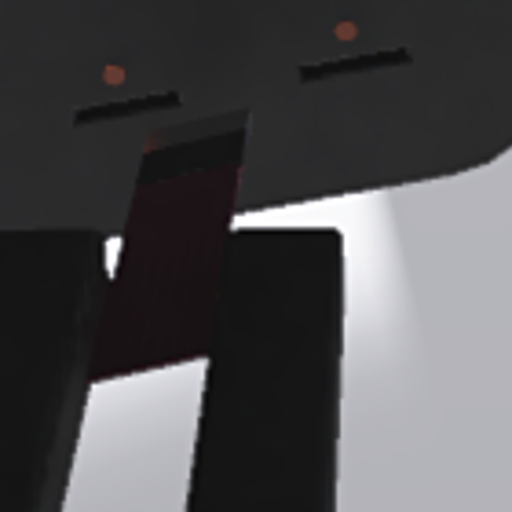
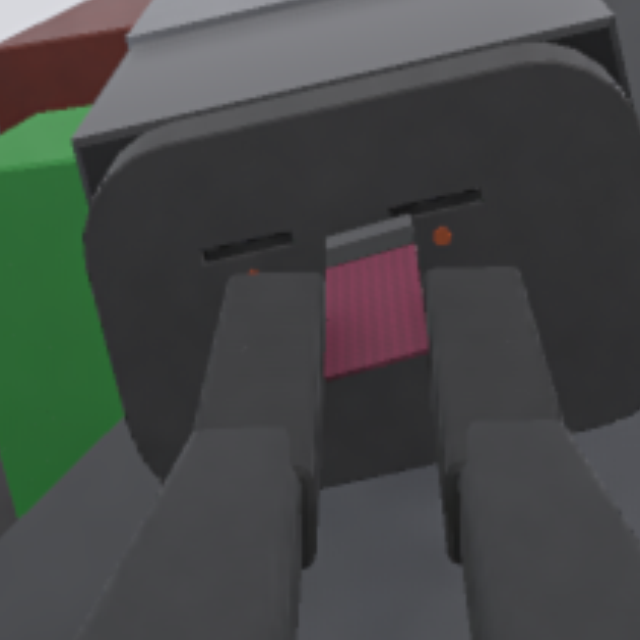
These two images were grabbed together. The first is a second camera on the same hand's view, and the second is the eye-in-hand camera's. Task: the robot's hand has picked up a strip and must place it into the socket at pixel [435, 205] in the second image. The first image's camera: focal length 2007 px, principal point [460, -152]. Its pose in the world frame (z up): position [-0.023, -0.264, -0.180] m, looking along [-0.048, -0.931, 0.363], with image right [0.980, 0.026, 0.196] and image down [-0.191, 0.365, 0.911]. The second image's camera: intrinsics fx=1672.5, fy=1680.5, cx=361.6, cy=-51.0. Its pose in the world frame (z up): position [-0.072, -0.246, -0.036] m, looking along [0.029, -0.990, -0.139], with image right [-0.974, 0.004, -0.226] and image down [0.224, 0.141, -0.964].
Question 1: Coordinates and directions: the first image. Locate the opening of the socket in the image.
[125, 108]

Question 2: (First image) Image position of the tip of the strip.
[201, 122]

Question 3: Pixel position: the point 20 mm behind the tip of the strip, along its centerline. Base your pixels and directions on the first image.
[175, 236]

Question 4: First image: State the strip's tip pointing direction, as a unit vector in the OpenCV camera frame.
[-0.01, -0.35, 0.94]

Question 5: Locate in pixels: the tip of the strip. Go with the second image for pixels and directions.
[368, 229]

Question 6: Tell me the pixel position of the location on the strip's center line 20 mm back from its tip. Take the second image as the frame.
[372, 291]

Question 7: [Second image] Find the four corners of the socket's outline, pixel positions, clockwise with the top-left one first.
[390, 209], [477, 189], [480, 201], [392, 220]

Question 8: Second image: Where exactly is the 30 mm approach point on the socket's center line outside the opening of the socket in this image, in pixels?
[449, 294]

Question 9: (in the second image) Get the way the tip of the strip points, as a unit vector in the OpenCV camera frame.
[-0.02, -0.15, 0.99]

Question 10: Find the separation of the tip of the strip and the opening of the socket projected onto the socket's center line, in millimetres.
5

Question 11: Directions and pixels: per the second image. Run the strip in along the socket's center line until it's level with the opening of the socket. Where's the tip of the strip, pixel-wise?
[368, 216]

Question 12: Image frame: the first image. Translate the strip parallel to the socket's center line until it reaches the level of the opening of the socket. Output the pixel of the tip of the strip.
[206, 97]

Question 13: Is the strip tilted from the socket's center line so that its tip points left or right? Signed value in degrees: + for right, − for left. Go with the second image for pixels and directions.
-1

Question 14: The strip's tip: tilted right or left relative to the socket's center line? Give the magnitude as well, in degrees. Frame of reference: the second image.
1° left

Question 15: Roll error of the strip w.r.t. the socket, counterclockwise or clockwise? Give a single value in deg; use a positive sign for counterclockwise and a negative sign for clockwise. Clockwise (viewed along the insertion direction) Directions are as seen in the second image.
3

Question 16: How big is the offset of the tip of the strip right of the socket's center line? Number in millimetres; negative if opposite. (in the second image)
-8

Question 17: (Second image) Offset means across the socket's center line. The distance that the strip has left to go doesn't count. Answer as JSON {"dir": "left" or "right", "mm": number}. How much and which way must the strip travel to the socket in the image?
{"dir": "right", "mm": 8}

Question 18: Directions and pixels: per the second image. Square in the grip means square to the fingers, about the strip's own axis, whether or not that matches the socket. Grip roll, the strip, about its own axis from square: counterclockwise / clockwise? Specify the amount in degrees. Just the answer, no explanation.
15° counterclockwise

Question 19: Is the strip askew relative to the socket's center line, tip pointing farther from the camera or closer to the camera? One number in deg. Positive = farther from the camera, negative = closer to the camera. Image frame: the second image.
-1
